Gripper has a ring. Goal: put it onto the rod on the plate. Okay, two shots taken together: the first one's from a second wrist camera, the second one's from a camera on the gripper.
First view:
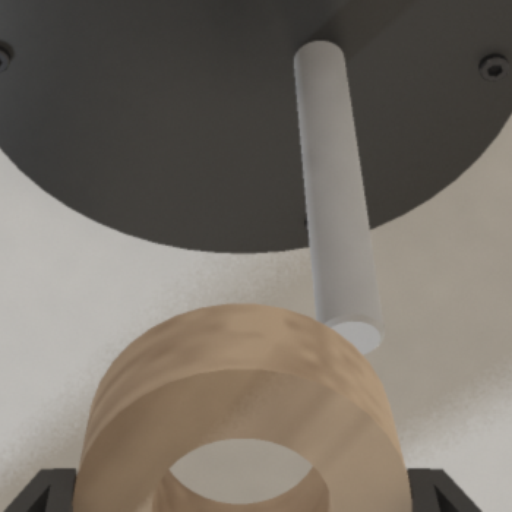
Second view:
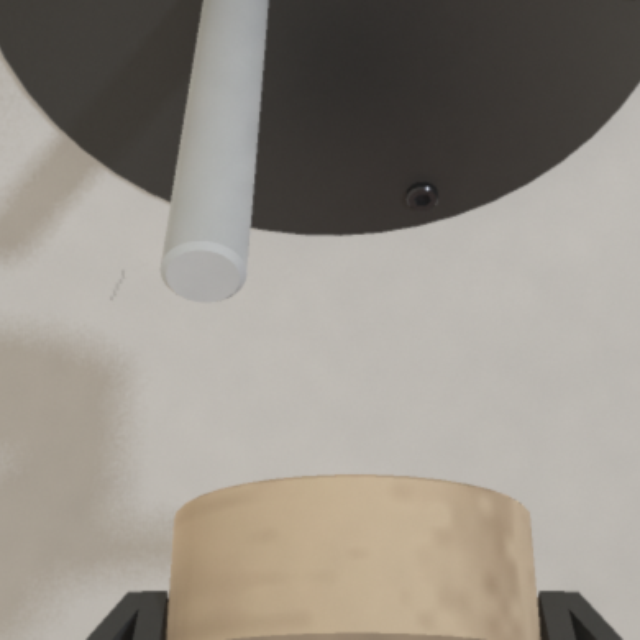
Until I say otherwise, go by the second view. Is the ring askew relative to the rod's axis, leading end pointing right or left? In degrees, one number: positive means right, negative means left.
-1
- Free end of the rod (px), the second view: [202, 277]
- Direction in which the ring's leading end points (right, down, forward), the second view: [0.00, -0.87, 0.49]
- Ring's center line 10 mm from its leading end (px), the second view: [353, 626]

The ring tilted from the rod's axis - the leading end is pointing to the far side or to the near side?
Near side

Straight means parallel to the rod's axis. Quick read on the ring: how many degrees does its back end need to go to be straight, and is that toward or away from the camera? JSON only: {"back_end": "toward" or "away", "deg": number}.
{"back_end": "toward", "deg": 21}
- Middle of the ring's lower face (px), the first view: [240, 436]
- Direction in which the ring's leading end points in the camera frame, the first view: [0.00, -0.32, 0.95]

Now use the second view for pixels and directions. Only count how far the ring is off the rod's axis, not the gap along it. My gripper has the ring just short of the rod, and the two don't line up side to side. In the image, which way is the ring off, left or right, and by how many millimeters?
Right, 16.7 mm

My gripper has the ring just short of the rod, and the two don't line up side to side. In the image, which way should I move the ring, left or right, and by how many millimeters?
Left, 16.7 mm

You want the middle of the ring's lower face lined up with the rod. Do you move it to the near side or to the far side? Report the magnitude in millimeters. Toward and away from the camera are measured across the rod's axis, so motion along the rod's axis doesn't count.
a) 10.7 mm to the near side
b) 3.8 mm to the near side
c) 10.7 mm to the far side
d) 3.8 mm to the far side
a

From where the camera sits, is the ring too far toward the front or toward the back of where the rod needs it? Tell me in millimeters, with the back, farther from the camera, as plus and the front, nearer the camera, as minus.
+10.7 mm
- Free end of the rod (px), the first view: [351, 339]
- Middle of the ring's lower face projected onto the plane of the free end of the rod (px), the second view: [349, 349]
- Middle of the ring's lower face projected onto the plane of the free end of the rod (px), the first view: [237, 284]
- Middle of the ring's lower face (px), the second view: [352, 520]
